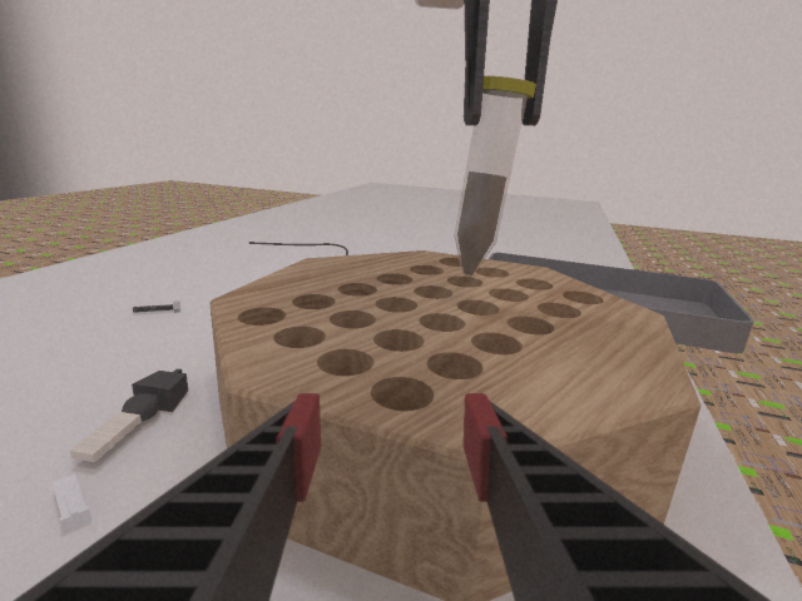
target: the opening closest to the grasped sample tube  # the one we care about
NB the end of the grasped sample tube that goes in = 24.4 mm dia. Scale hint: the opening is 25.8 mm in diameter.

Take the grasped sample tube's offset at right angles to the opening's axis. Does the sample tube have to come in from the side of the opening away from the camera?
No
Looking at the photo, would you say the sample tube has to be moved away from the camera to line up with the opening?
Yes
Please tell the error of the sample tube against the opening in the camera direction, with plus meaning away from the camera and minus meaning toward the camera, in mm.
-5.9 mm
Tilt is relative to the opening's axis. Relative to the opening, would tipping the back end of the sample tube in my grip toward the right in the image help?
No
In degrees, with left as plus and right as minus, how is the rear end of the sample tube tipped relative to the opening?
-5°
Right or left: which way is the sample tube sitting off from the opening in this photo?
left
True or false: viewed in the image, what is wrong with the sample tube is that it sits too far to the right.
False
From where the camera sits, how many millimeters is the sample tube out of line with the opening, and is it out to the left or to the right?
8.0 mm, to the left
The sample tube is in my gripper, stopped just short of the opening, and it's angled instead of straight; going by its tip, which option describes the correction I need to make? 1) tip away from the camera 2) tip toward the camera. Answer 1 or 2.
1
